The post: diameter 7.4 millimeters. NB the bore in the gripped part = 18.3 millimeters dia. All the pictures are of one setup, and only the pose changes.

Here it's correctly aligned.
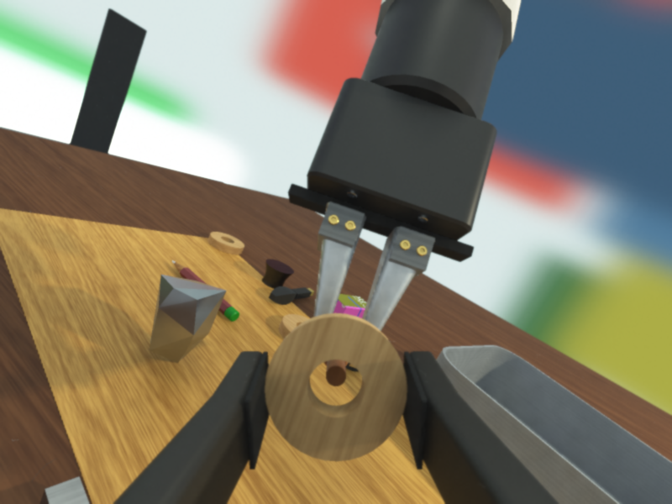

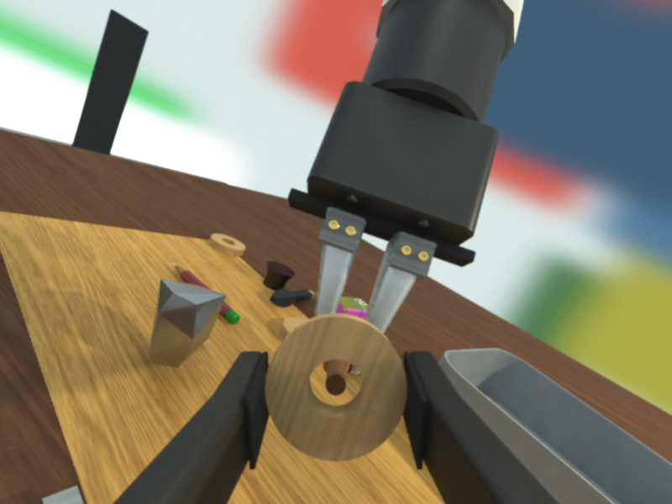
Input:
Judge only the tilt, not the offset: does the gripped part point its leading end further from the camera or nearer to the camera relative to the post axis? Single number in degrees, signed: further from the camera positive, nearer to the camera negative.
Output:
0
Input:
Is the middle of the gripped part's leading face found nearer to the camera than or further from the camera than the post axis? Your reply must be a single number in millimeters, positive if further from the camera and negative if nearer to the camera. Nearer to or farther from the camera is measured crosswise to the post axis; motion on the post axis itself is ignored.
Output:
-2.6
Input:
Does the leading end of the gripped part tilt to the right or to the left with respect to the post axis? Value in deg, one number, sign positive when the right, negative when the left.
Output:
0
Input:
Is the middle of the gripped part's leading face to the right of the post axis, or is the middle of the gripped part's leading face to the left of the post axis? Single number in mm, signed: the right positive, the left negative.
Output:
0.0
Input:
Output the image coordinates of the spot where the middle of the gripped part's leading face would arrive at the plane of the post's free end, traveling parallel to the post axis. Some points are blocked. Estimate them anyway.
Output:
(336, 377)
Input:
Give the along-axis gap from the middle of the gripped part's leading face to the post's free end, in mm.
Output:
1.6

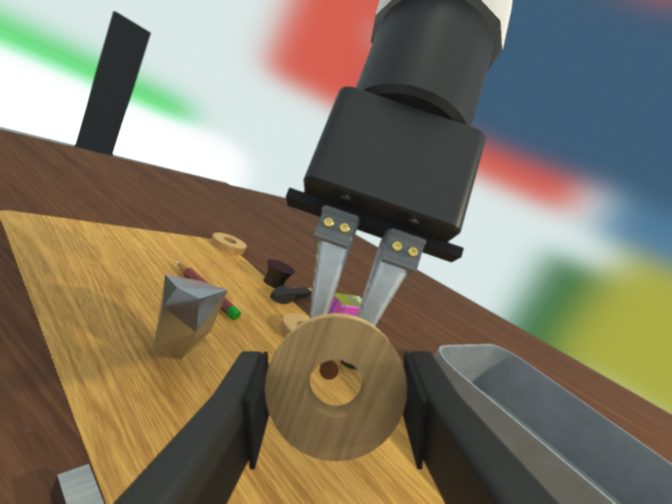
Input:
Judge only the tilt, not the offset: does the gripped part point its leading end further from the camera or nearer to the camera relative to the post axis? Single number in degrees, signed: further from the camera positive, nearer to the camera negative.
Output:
0
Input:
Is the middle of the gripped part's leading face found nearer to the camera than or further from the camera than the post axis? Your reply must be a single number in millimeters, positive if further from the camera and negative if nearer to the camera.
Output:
-0.3
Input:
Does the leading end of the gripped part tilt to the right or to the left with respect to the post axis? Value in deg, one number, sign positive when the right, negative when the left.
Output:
-1
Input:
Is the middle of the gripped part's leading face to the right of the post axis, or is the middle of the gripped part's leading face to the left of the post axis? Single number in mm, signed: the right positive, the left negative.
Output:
2.8
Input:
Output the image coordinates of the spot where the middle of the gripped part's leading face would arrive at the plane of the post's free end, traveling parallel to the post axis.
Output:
(336, 369)
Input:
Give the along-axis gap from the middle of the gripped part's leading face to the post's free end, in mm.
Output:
11.2

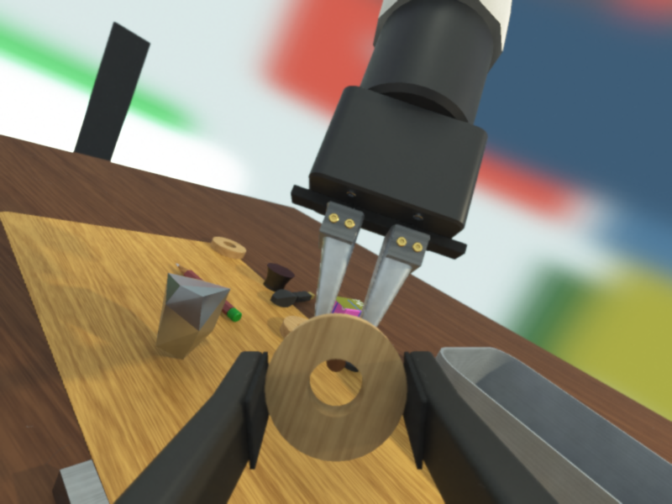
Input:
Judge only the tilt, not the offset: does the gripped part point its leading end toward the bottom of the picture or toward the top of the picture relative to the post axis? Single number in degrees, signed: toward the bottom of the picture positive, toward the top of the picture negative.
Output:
0
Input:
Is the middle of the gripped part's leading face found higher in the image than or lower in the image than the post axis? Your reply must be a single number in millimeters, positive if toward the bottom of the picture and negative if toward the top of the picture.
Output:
3.3
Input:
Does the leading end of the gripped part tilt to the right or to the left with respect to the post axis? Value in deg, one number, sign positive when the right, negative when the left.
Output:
0
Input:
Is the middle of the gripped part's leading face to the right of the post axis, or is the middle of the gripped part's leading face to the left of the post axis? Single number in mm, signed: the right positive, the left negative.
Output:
0.0
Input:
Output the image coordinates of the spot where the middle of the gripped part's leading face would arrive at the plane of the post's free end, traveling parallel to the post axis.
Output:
(336, 371)
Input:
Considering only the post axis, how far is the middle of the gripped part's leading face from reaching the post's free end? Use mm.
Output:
Can't tell exactly when looking along the axis: roughly 4 to 20 mm. A look from the side would help.

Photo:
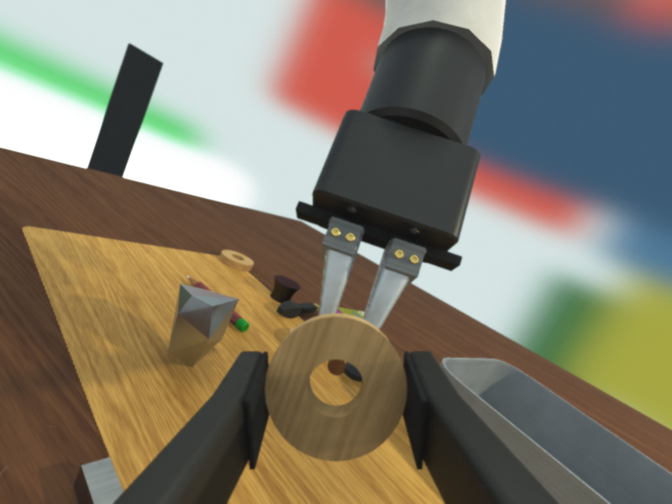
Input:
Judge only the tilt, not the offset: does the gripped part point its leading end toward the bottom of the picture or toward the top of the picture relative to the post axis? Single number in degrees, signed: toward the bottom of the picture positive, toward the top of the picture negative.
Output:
-4
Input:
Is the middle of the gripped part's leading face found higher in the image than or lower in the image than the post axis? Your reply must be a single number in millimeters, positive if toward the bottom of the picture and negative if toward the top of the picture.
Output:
0.0
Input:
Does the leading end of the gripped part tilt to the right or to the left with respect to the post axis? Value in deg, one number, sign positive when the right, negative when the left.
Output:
-1
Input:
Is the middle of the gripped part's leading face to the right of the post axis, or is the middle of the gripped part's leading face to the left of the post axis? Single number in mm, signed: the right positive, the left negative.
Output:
0.2
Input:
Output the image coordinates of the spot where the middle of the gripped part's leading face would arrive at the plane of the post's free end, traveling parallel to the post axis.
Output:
(337, 366)
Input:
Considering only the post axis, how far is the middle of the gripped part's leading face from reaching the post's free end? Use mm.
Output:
Can't tell exactly when looking along the axis: roughly 14 to 31 mm. A look from the side would help.

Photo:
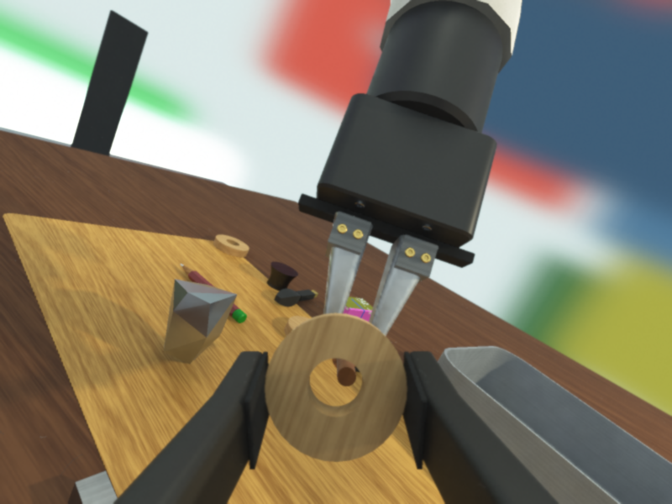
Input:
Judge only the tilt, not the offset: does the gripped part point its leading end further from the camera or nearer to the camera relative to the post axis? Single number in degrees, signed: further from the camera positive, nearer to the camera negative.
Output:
2
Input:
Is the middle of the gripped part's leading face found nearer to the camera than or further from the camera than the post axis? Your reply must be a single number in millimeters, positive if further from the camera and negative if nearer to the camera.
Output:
-3.1
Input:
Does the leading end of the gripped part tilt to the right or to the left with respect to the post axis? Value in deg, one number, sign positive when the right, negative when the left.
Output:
0
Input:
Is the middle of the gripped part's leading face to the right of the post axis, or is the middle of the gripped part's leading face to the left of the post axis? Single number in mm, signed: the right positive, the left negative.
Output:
-3.9
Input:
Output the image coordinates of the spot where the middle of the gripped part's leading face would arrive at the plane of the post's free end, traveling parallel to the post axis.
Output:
(335, 369)
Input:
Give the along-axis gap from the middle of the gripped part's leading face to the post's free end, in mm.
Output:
12.4

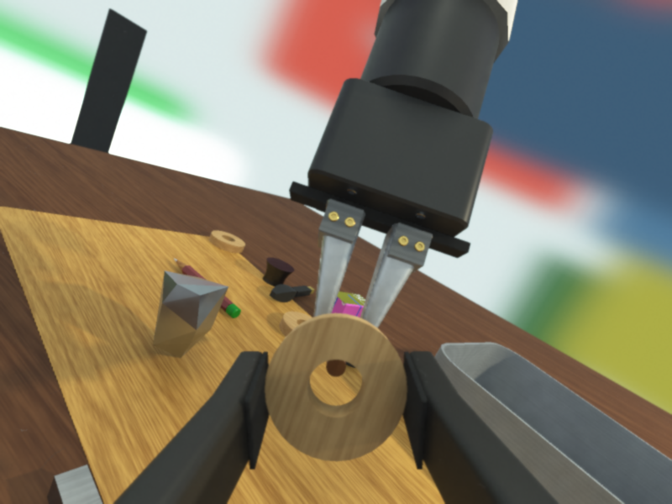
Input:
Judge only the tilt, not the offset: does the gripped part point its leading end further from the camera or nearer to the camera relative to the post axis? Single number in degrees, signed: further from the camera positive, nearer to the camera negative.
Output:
0
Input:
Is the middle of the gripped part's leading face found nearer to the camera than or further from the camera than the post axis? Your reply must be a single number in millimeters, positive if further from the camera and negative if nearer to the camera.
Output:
2.2
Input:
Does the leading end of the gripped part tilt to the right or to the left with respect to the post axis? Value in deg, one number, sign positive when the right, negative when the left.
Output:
0
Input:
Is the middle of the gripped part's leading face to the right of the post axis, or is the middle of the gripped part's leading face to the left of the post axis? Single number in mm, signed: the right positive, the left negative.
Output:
0.0
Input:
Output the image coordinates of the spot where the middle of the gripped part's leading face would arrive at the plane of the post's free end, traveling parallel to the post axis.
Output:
(335, 372)
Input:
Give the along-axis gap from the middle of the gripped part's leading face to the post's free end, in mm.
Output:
7.3

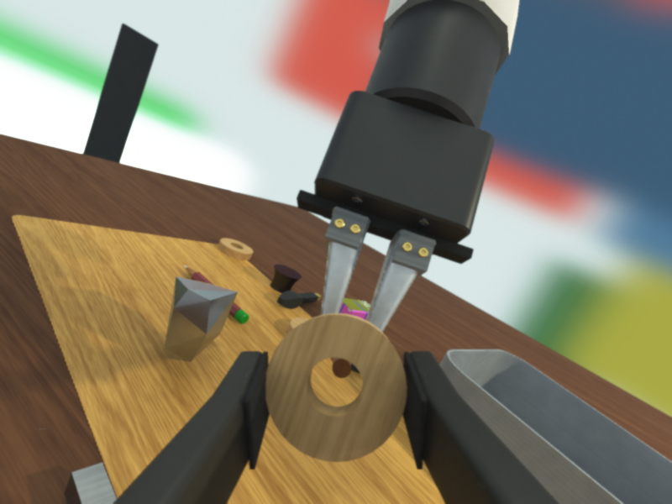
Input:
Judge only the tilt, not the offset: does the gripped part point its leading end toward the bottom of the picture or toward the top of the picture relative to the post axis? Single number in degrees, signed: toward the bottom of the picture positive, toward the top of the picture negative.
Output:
3
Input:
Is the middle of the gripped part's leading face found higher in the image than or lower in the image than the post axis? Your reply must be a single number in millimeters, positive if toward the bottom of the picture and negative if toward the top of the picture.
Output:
0.8
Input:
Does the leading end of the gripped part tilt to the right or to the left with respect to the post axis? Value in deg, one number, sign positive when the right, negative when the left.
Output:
2
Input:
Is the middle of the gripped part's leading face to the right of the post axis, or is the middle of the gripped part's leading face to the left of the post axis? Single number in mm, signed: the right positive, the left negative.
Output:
-1.7
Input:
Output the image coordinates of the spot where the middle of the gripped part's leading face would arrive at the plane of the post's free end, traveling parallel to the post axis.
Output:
(337, 370)
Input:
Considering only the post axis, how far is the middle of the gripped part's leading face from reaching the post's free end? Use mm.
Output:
Can't tell exactly when looking along the axis: roughly 6 to 21 mm. A look from the side would help.
